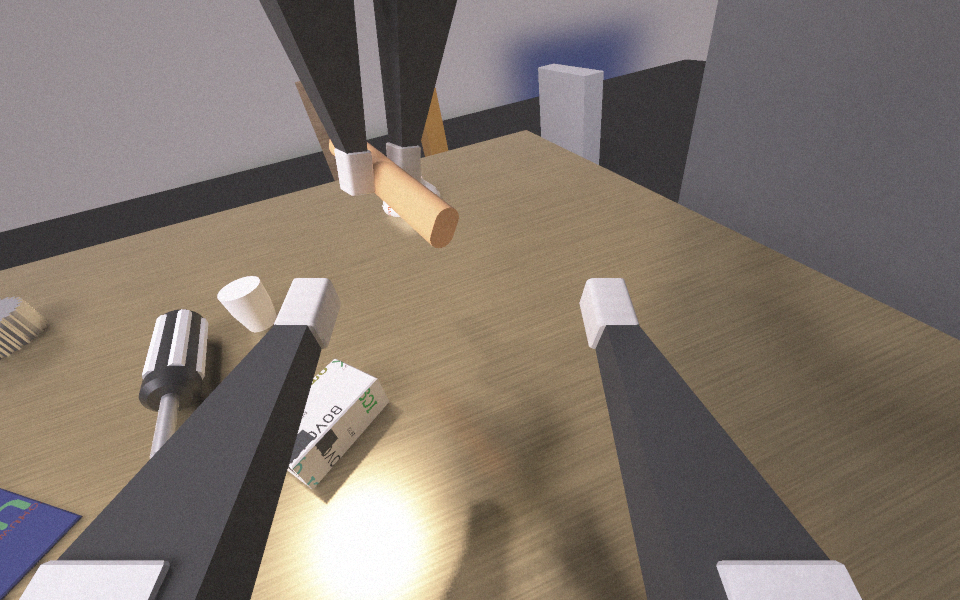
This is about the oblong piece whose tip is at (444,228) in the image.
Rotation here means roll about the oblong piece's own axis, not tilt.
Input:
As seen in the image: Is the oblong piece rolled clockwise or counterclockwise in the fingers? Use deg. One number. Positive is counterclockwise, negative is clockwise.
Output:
-15

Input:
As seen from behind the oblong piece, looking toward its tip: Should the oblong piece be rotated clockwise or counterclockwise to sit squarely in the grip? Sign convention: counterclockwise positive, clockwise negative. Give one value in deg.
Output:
-15

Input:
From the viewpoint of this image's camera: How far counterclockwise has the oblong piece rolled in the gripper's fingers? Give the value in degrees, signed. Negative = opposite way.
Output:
-15
